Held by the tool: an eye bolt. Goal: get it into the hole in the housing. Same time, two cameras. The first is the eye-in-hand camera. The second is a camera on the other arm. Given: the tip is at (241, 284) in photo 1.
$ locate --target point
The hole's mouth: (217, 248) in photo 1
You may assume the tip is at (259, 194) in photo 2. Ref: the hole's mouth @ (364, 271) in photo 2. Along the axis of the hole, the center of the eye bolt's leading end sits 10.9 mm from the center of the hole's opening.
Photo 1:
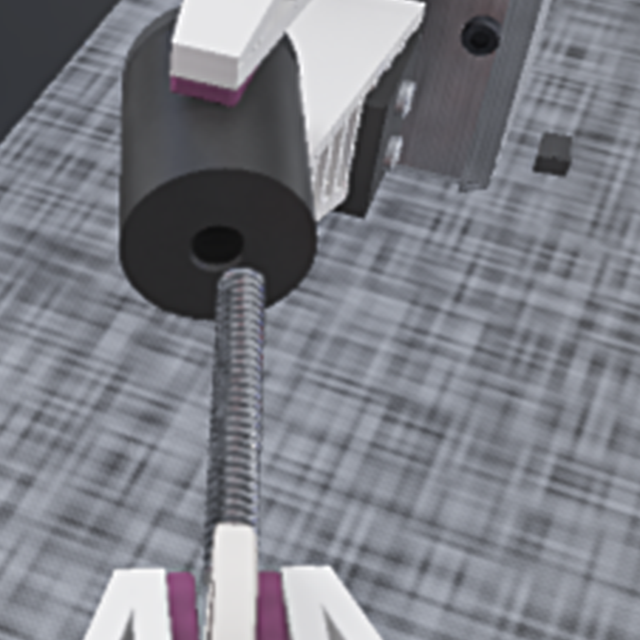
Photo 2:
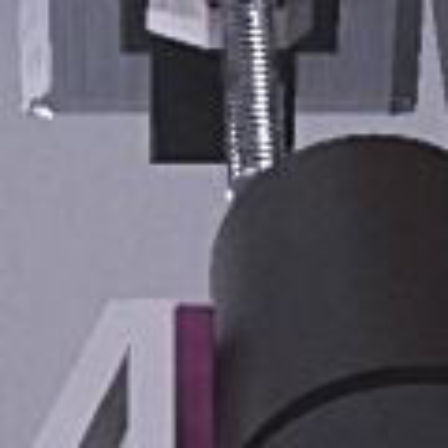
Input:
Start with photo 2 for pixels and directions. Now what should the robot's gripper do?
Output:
Tilt the eye bolt's rear end 4 degrees away from the camera, pivoting on its tip. Move the eye bolt 5.7 mm right. Then slide it straight in.
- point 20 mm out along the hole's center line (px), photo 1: (224, 412)
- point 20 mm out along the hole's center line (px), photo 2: (338, 110)
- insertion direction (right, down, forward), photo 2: [0.00, 0.54, -0.84]
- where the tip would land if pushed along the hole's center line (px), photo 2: (266, 288)
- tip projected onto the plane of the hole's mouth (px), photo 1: (236, 199)
